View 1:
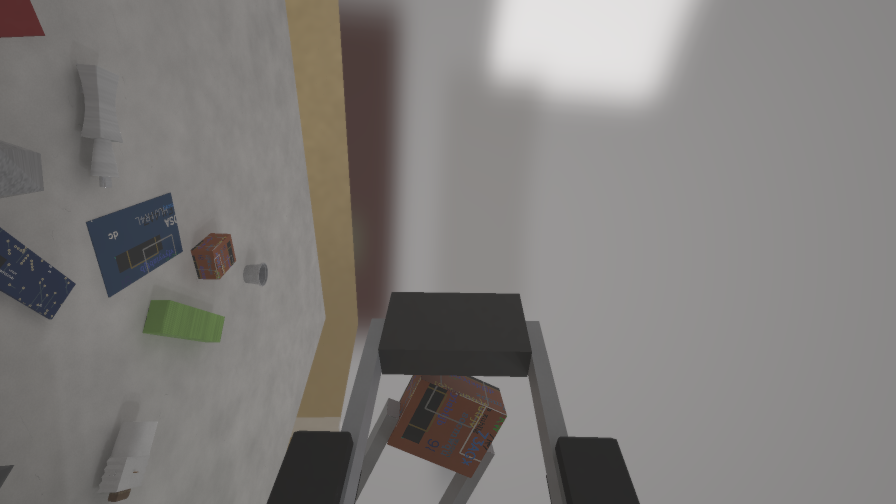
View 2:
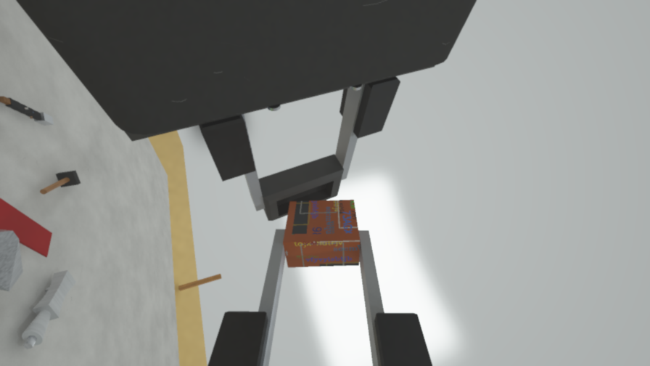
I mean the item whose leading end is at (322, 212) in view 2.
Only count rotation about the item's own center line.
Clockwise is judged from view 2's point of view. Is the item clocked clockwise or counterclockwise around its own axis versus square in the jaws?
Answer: Counterclockwise
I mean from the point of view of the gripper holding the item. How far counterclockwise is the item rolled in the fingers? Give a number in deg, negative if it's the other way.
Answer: 3
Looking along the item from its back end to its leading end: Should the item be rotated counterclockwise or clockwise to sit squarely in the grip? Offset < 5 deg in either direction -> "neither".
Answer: neither
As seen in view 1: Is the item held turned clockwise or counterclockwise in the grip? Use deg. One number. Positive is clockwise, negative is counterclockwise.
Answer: 3
